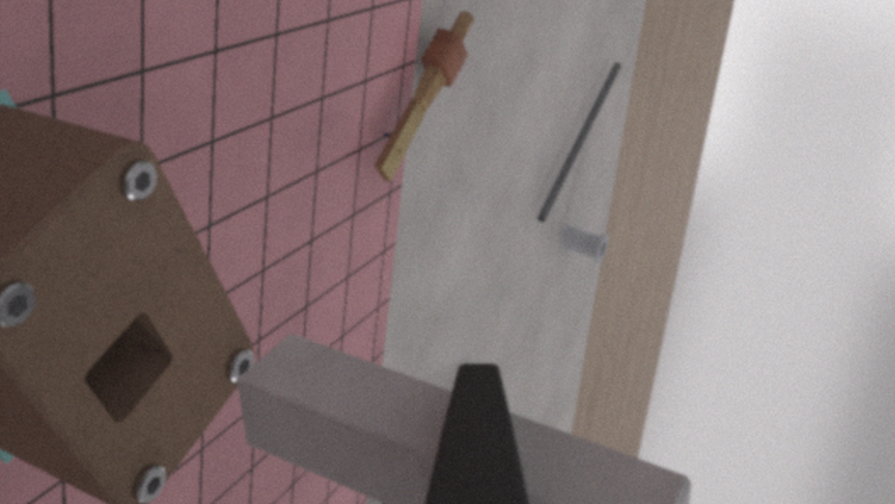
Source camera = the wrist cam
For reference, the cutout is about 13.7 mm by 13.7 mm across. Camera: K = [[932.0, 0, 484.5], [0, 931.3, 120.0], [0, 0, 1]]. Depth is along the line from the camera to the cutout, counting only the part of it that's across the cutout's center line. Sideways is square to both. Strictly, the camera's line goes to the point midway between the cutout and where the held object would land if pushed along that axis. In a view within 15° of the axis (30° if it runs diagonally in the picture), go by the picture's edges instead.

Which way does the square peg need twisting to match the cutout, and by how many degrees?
Counterclockwise, 17.8°
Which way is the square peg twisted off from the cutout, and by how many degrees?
Clockwise, 17.8°
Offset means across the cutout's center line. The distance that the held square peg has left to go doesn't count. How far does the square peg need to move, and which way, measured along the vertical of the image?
4.9 mm toward the bottom
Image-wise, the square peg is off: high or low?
High
